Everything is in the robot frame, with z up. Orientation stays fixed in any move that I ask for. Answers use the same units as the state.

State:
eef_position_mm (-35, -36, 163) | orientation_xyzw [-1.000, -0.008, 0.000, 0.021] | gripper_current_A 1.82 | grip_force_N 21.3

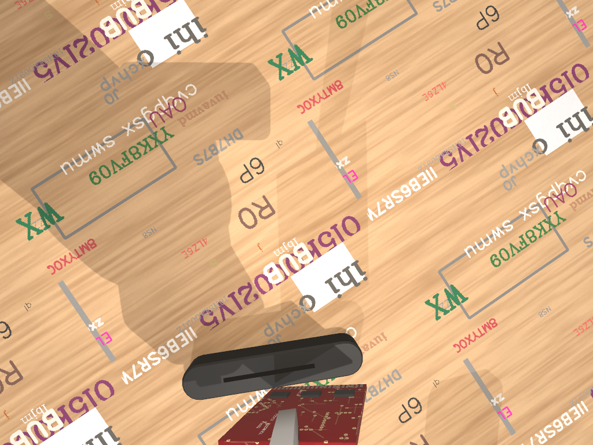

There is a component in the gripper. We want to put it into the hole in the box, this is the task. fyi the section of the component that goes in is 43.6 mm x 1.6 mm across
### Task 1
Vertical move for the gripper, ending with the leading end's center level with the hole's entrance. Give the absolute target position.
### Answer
(-35, -36, 155)

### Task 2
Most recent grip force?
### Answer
21.3 N
